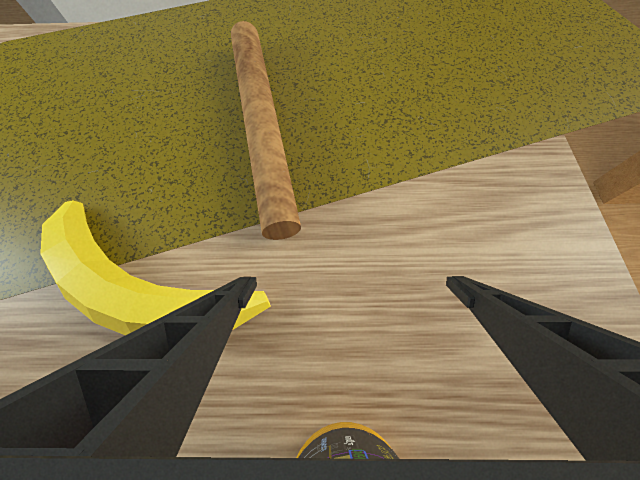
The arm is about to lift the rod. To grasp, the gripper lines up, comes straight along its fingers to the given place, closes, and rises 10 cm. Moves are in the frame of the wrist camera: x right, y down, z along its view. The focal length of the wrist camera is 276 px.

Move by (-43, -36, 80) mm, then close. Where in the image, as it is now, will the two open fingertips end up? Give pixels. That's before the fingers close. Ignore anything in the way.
(221, 212) and (330, 211)

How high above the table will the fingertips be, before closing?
16 mm

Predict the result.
It's held firmly, and lifts cleanly.

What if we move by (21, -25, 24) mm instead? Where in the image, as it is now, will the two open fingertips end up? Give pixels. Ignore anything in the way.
(310, 222) and (465, 221)
